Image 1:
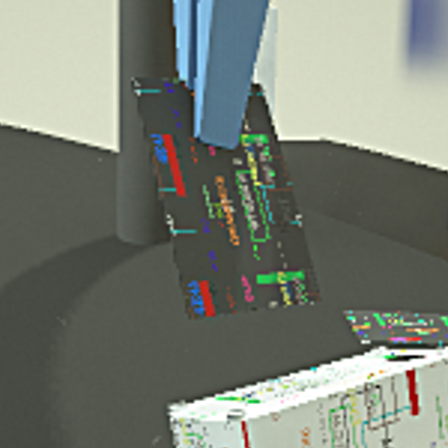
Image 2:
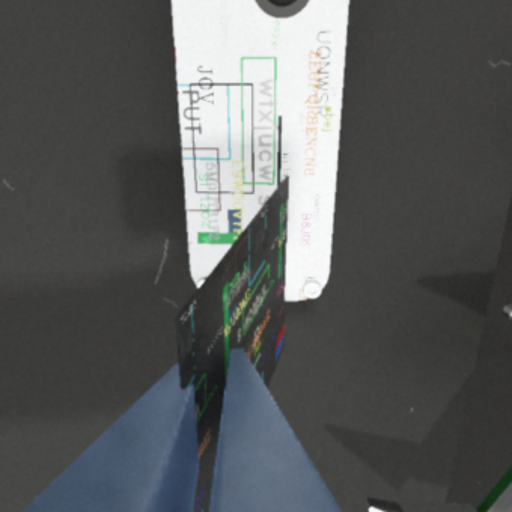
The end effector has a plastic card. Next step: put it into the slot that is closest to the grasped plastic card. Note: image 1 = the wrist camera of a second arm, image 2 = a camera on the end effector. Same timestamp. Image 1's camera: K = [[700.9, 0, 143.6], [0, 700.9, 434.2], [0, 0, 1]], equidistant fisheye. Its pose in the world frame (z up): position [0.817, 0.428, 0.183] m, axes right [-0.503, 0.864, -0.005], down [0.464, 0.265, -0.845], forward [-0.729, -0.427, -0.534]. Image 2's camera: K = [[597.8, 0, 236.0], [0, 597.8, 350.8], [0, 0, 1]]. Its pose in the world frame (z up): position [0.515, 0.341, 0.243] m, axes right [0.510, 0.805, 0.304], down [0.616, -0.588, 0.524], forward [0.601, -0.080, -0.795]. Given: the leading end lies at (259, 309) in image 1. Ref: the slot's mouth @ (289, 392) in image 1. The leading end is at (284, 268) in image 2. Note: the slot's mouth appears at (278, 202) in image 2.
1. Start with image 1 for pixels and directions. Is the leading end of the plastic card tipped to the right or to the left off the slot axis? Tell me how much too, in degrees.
3 deg right
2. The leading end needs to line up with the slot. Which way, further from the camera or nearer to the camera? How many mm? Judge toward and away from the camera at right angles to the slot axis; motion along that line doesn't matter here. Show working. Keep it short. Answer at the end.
Image 1: leading end at (259, 309), slot at (289, 392)
Image 2: leading end at (284, 268), slot at (278, 202)
Let g be the gap along the axis, d the offset away from image 1's camera, and s the offset to the right in image 1
s ≈ -5.2 mm
In image 1 it looks 28.8 mm out along the axis: 0.98 g + 0.17 d = 28.8
In image 2 it looks 4.1 mm across the axis (right is positive): -0.86 d + 0.51 s = 4.1
Solving: g = 30.7 mm, d = -7.9 mm
Final answer: 7.9 mm further
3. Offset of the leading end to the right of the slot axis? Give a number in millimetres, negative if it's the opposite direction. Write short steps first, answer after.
Leading end at (259, 309), slot at (289, 392)
Gap along the axis ≈ 30.7 mm
Pushed straight in, it lands at (274, 399)
Its miss has a component of 15.2 px to the left
Scale that way ≈ 2.9 px/mm
Offset = 15.2 / 2.9 = 5.2 mm
Final answer: -5.2
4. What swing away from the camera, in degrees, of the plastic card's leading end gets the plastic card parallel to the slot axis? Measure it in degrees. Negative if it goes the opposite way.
10
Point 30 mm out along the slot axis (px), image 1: (274, 307)
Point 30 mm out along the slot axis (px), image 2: (274, 238)
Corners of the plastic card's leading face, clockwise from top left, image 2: (286, 180), (289, 180), (283, 344), (281, 344)
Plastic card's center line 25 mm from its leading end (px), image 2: (265, 305)
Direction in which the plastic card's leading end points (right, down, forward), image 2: [0.26, -0.49, 0.83]
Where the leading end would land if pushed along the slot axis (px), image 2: (287, 228)
